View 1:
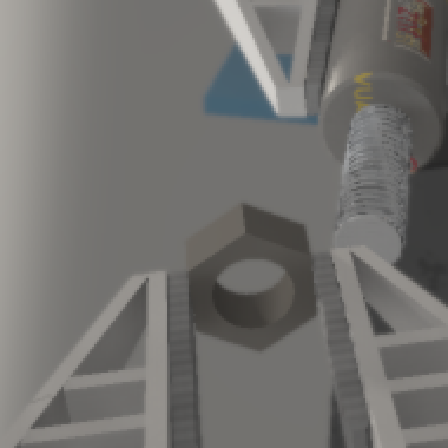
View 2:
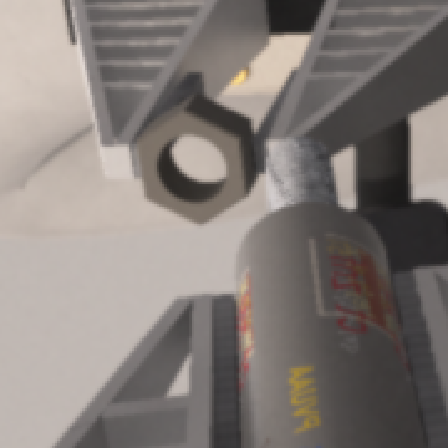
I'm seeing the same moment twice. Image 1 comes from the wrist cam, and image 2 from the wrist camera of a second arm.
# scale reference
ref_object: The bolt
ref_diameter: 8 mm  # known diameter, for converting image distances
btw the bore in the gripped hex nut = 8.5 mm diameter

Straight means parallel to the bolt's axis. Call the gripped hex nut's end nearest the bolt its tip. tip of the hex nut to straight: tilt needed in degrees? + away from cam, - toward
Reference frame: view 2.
+5°

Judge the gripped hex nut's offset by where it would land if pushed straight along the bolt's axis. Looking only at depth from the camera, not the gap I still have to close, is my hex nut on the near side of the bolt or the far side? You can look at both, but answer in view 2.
It's on the far side.

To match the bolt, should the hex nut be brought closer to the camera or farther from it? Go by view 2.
Closer

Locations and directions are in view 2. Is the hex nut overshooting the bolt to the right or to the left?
left

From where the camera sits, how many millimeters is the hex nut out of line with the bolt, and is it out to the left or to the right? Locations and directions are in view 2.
12.6 mm, to the left

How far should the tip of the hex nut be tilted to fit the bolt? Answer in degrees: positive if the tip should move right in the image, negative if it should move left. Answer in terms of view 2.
+13°

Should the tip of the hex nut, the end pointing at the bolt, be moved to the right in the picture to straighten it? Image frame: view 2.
Yes

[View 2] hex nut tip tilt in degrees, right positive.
-13
